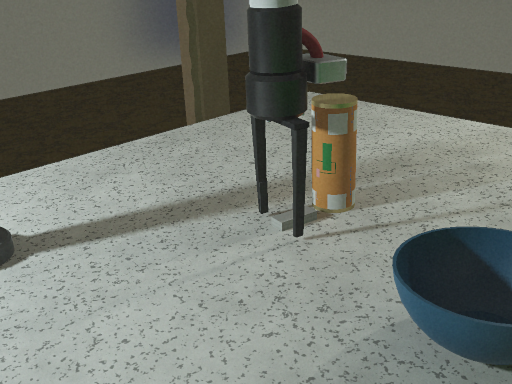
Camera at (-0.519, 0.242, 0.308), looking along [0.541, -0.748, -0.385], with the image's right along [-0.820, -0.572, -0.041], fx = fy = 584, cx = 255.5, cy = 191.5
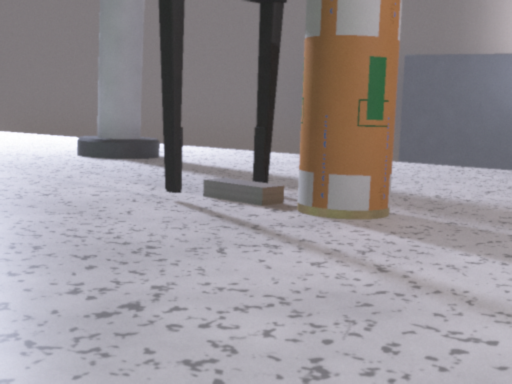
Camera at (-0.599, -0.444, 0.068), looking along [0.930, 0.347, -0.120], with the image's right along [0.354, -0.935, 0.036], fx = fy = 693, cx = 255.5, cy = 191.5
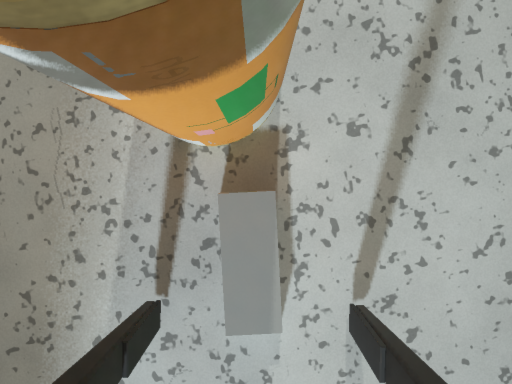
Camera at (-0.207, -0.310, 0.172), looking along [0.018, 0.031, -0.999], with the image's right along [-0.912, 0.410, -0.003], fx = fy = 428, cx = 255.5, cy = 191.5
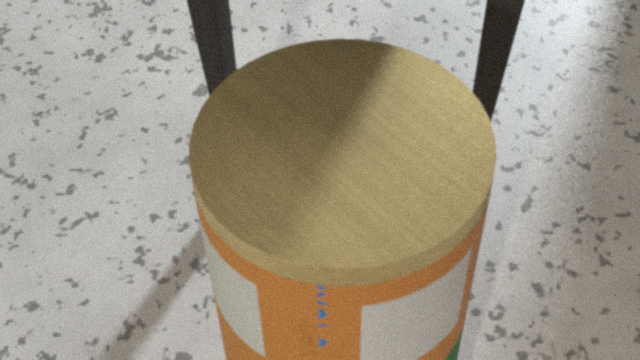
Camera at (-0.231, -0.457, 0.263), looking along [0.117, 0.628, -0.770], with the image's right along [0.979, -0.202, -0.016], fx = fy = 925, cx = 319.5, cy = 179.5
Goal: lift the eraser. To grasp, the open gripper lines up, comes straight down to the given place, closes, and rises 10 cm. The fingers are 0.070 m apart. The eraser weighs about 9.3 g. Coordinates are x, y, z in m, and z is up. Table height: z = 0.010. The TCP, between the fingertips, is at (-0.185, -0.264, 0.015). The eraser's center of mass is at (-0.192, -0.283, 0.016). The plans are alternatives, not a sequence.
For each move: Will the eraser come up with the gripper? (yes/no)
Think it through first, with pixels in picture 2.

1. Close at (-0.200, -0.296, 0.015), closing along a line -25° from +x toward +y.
Open fingertips: (214, 199) and (295, 192)
Their height above the table: 0.005 m
Way in: clear.
The fingers overlap it by 0.007 m from their tips.
Width at the pads: 0.020 m
Once gripped, the pads press on it head-on.
Weight: about 9.3 g
Center of mass: (242, 191), 0.015 m horizontally from the middle of where it's gripped
The pads can hold that.
Answer: yes

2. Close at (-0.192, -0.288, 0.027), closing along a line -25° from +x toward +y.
Open fingertips: (208, 175) and (288, 171)
Their height above the table: 0.017 m
Way in: clear.
Between the pads: nothing. They close 0.006 m short of it.
Answer: no
